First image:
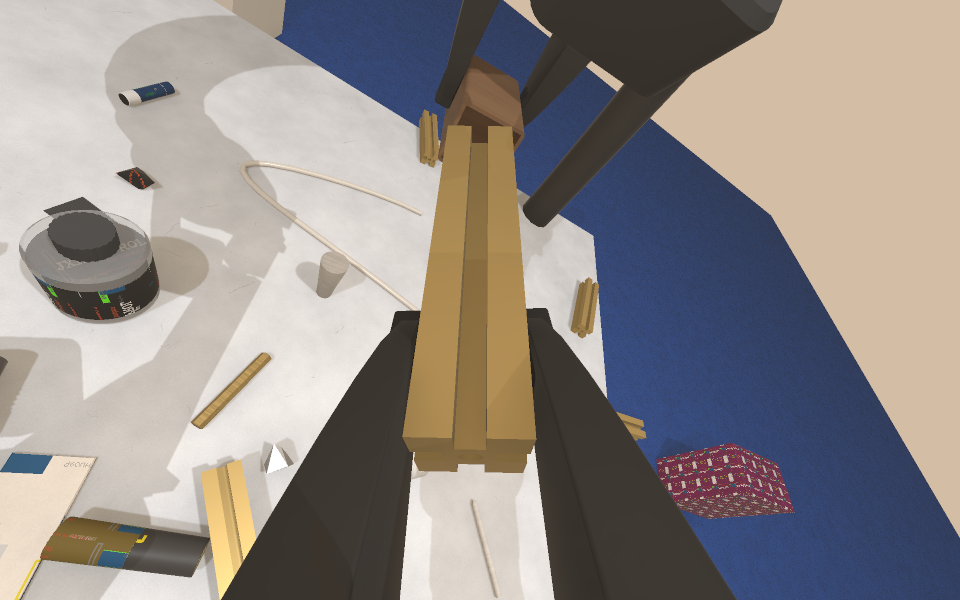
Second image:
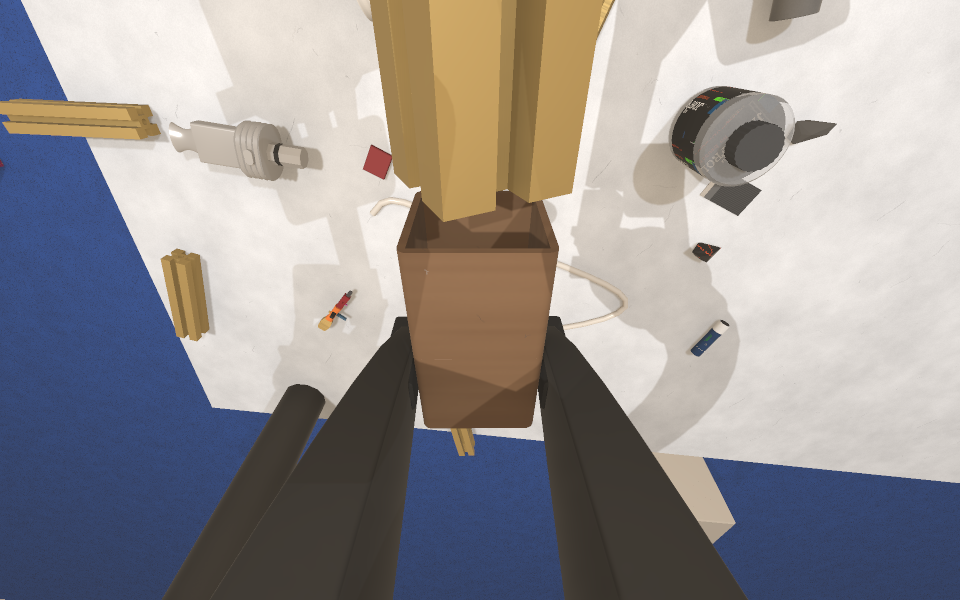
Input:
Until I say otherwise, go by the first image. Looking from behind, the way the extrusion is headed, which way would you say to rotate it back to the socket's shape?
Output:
Clockwise.
